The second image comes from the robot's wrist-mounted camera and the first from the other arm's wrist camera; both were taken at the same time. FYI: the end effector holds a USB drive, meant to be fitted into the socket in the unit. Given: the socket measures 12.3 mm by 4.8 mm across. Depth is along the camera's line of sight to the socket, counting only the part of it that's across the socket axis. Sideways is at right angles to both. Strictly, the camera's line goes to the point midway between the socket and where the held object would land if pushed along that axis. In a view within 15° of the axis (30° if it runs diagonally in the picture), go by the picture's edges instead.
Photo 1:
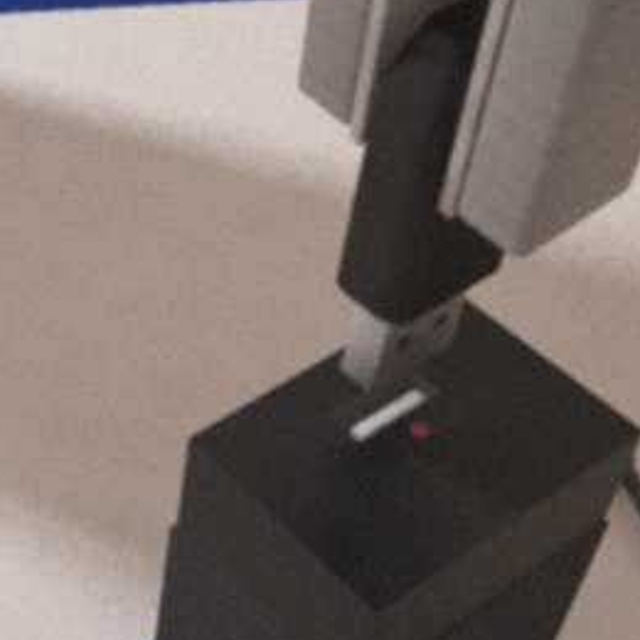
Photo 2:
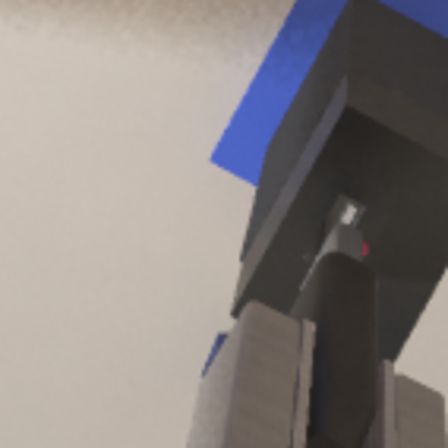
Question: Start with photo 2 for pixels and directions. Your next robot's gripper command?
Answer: It's lined up and straight, so guide it straight in.
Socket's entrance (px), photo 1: (383, 402)
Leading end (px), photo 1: (395, 357)
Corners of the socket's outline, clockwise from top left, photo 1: (326, 414), (407, 365), (440, 391), (359, 441)
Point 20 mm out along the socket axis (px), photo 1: (420, 266)
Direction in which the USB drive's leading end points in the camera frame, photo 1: [0.00, 0.70, 0.72]
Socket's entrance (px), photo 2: (334, 232)
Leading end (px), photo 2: (332, 258)
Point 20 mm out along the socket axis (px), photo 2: (328, 311)
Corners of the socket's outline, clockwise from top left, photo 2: (339, 192), (365, 207), (329, 272), (303, 258)
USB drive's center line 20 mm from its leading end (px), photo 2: (325, 345)
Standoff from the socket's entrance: 7.0 mm
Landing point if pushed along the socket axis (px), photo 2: (334, 233)
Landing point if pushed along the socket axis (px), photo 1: (383, 402)
